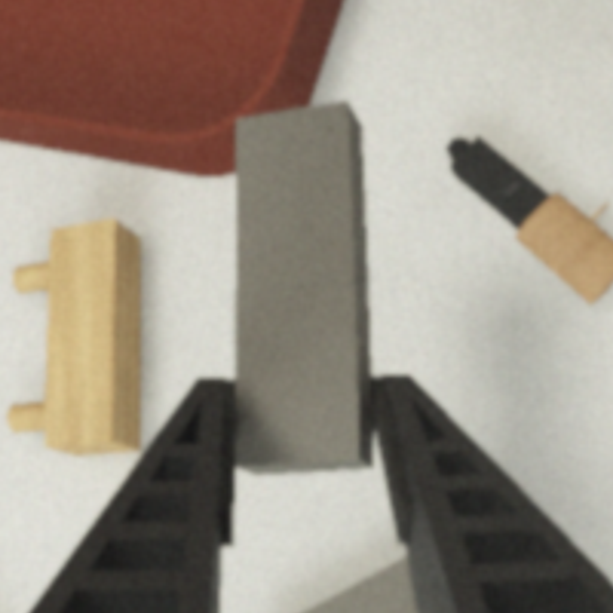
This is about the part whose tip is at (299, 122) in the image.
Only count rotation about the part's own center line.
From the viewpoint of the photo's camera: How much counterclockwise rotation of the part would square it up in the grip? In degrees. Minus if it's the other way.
-20

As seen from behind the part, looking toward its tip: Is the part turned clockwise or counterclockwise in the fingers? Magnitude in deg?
counterclockwise, 20°
